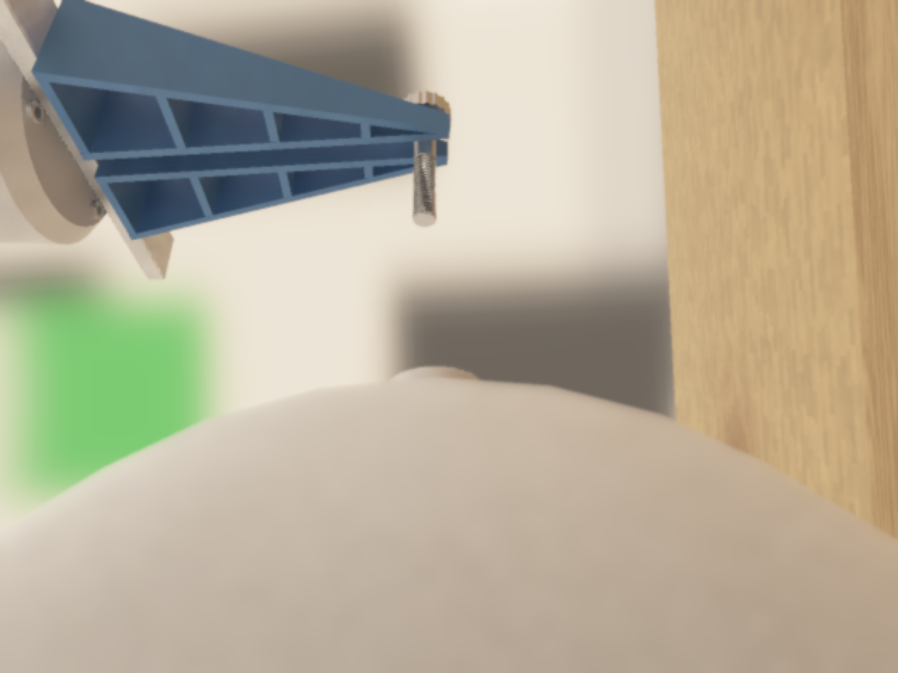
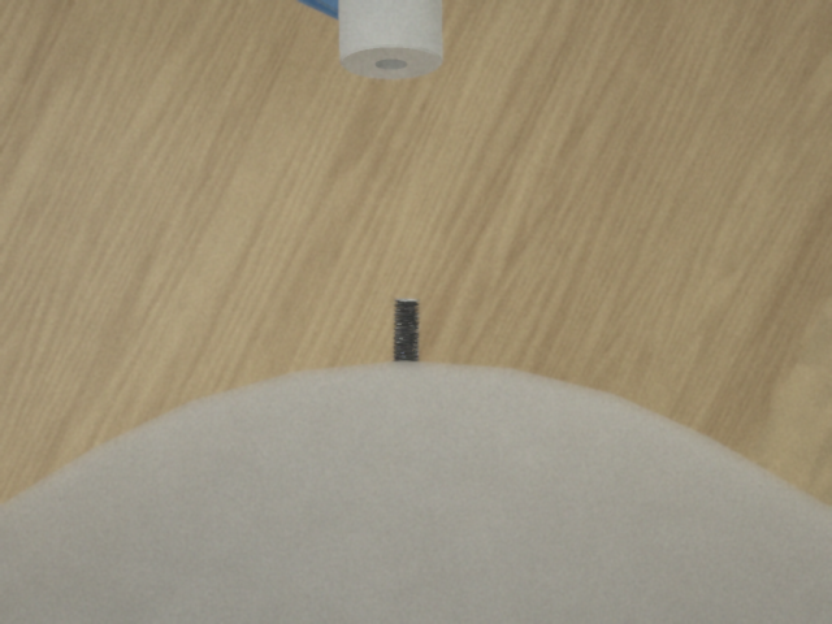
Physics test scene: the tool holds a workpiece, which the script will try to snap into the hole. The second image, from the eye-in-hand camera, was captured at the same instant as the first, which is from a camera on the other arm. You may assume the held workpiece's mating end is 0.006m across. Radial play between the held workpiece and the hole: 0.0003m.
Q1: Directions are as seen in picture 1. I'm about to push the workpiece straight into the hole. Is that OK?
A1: Not yet. Shift the workpiece 2.2 mm right and 2.5 mm towards the camera. Then push it straight in.

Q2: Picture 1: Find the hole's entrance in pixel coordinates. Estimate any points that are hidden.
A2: (434, 387)

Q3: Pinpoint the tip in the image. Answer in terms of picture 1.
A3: (424, 220)

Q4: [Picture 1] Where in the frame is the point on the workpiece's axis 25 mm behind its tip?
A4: (424, 144)

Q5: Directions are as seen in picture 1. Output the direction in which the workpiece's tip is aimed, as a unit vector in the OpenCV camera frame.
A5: [0.01, 0.89, -0.45]

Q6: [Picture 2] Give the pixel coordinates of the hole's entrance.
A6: (391, 64)

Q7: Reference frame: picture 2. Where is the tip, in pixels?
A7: (407, 298)

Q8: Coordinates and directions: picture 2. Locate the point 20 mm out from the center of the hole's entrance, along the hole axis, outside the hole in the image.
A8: (392, 166)

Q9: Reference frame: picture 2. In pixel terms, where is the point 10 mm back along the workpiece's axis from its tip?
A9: (406, 346)

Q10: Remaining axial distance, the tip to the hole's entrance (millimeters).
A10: 46.8 mm

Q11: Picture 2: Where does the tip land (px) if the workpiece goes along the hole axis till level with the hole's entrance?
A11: (404, 60)

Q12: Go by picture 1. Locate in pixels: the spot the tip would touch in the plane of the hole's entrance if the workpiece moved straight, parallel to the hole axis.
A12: (424, 392)

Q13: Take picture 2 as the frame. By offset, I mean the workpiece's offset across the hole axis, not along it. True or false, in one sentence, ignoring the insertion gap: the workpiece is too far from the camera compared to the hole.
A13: False, it is not too far from the camera.

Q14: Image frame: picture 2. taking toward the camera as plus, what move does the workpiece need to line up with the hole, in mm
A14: -2.1 mm

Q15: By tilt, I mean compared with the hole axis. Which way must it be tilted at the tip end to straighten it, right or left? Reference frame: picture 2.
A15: left

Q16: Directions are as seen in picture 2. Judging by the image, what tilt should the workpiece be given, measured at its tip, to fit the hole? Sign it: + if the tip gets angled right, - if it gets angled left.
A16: -2°

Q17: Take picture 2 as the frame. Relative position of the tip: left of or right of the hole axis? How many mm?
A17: right, 2.6 mm
